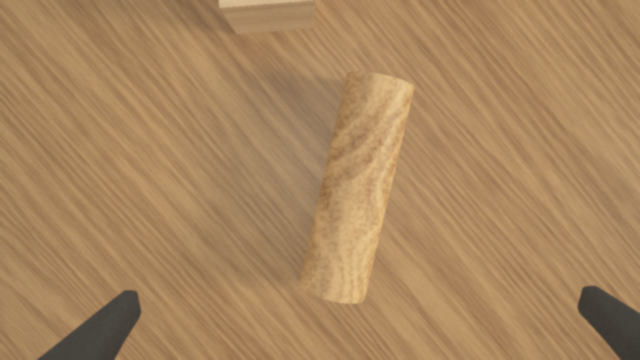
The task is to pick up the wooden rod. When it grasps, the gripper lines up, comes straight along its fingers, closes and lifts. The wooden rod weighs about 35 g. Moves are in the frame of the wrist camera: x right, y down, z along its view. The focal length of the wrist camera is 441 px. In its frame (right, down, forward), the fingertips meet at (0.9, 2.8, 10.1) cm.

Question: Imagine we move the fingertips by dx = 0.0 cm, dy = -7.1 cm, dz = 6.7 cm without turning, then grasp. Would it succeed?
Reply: No

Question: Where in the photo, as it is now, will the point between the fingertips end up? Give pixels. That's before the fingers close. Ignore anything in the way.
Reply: (344, 64)
